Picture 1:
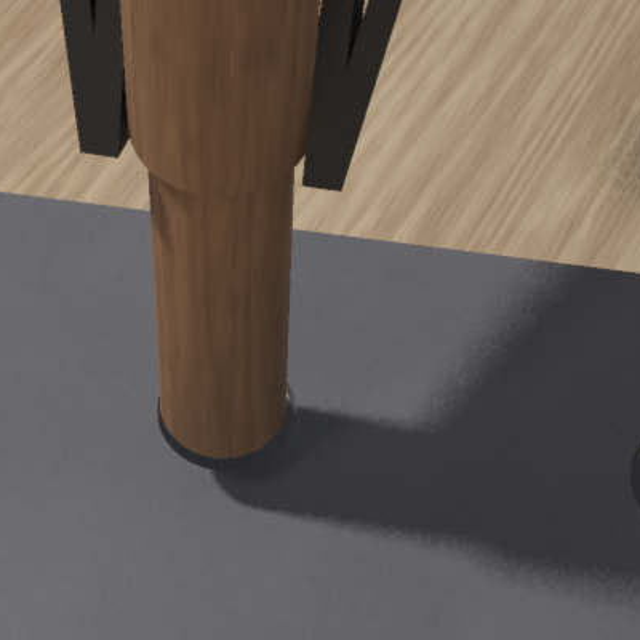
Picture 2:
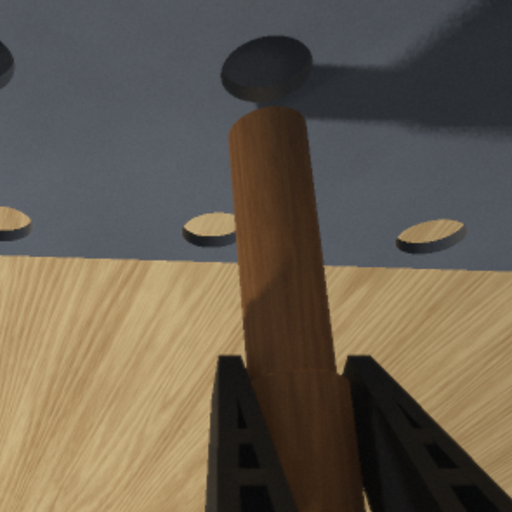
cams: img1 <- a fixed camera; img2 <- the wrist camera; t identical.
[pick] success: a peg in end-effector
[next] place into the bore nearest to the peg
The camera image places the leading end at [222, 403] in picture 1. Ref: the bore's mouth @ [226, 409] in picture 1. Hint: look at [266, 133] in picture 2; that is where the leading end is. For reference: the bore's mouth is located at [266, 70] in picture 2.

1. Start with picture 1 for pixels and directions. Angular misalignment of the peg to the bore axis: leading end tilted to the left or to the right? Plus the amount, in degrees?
left, 2.4°
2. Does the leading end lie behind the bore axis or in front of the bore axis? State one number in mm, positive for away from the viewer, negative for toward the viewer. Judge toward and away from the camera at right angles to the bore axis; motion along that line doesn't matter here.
-5.6
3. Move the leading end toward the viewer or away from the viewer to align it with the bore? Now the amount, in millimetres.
away, 5.6 mm
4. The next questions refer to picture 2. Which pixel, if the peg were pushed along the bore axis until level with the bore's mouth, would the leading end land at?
[264, 90]
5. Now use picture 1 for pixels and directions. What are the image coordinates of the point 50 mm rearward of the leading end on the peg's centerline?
[220, 161]
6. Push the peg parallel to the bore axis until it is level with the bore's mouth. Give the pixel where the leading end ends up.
[226, 446]
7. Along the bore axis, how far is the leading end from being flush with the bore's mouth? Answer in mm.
10.8 mm
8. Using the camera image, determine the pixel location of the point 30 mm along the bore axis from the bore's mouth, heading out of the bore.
[215, 281]
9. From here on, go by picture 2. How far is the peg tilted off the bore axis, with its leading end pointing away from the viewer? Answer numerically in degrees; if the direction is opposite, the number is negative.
0.1
